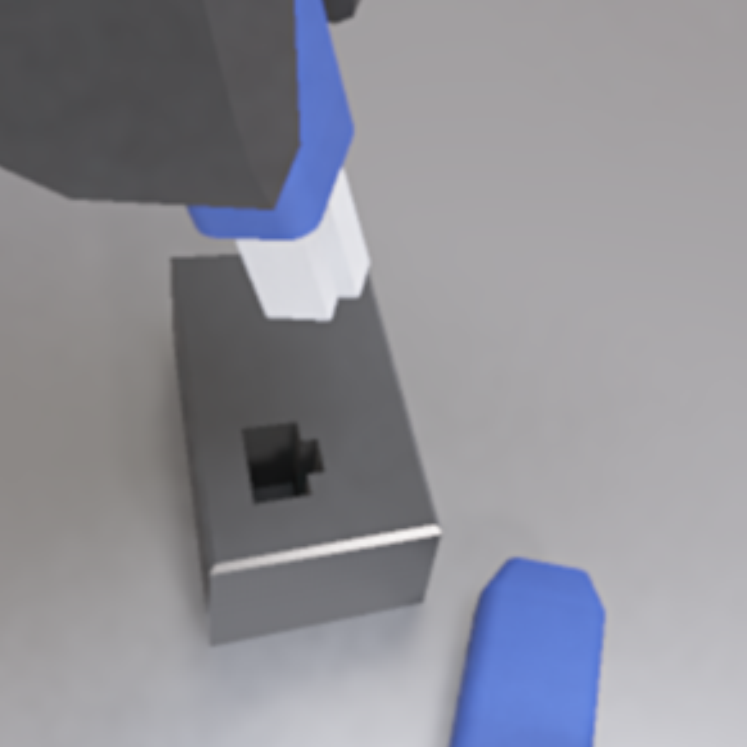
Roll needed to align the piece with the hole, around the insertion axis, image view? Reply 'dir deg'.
ccw 24
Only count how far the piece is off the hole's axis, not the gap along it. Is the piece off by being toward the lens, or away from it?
Toward the lens, 3 mm.
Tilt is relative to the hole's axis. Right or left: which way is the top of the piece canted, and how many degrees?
Left, 16 degrees
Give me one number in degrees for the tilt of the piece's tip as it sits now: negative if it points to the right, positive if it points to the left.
-16°
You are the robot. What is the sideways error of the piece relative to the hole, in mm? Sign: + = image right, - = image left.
+3 mm
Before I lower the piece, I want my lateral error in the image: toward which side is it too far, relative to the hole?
The right.
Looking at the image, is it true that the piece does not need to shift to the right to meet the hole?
Yes
